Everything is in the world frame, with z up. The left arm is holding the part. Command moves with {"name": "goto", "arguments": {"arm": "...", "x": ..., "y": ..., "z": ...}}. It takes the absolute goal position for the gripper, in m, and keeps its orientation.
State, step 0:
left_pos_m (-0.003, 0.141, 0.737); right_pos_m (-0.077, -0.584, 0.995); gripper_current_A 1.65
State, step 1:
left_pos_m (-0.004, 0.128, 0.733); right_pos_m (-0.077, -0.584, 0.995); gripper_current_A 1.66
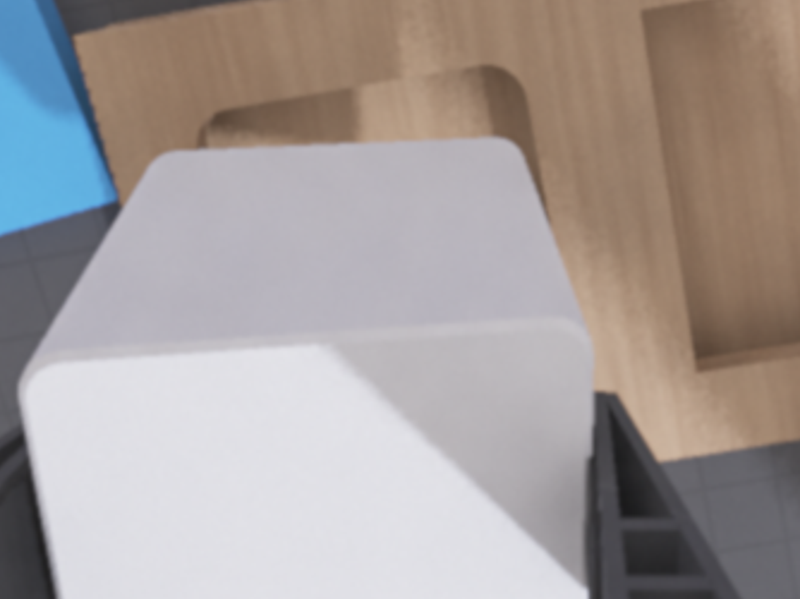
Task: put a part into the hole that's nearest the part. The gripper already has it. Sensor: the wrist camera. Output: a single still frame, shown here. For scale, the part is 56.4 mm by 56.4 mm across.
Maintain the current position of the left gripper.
{"name": "goto", "arguments": {"arm": "left", "x": -0.004, "y": 0.128, "z": 0.733}}
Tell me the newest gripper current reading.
1.66 A
